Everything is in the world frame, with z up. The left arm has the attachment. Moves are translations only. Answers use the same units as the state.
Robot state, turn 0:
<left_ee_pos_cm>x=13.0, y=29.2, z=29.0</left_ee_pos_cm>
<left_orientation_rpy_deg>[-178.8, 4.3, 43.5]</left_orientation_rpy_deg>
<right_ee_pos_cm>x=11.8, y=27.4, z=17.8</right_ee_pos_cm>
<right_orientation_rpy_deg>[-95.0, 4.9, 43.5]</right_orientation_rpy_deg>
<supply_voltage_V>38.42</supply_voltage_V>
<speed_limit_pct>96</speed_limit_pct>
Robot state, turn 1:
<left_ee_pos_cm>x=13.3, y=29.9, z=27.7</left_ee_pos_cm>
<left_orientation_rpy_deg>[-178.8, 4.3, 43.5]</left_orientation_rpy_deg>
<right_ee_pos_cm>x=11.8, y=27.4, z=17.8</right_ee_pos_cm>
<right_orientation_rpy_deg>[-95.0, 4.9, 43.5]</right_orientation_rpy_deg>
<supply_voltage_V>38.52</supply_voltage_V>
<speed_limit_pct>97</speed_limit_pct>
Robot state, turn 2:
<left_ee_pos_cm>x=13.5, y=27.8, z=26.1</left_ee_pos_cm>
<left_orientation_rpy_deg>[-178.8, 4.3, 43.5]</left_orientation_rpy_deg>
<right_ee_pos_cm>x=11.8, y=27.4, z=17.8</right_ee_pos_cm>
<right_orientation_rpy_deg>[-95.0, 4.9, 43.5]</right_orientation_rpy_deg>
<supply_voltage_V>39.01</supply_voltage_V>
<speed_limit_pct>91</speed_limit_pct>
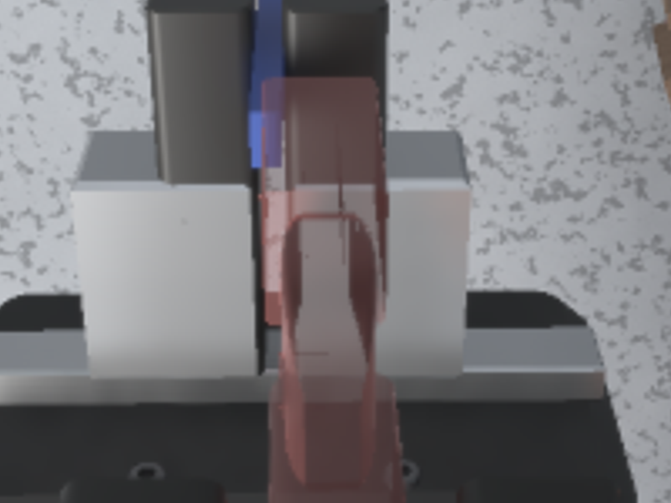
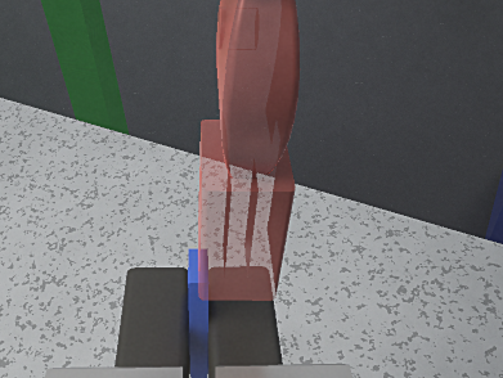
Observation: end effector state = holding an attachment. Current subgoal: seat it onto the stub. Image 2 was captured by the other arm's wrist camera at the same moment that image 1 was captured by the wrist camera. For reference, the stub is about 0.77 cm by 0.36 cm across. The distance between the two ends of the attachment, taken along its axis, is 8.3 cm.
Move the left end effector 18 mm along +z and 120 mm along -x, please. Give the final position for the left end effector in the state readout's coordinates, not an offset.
x=1.5, y=27.8, z=27.9
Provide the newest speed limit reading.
91%
